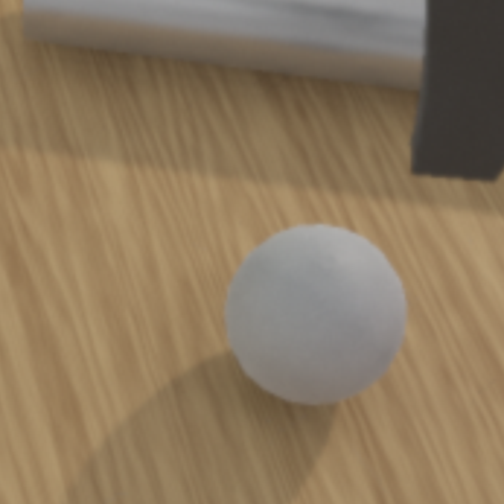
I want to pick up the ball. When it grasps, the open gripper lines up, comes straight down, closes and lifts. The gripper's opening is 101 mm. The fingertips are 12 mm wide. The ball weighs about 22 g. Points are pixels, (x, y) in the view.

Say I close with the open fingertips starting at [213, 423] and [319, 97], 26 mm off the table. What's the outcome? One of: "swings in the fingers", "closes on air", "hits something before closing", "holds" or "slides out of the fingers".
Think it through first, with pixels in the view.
Way in: clear.
The fingers overlap it by 14 mm from their tips.
They meet a corner or a slope.
That's too steep for friction to hold.
Answer: slides out of the fingers
